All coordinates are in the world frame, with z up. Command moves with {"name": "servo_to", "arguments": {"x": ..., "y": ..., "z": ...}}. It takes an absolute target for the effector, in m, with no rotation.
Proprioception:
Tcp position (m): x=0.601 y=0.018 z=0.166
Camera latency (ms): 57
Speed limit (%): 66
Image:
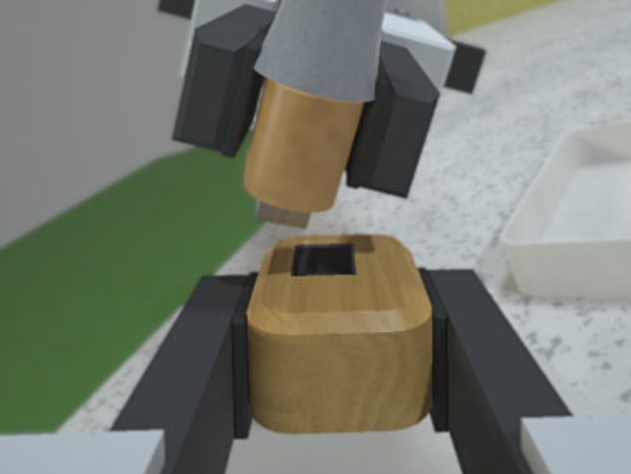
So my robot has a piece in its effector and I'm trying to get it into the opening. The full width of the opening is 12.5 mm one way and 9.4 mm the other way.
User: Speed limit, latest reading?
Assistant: 66%

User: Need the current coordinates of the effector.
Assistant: x=0.601 y=0.018 z=0.166
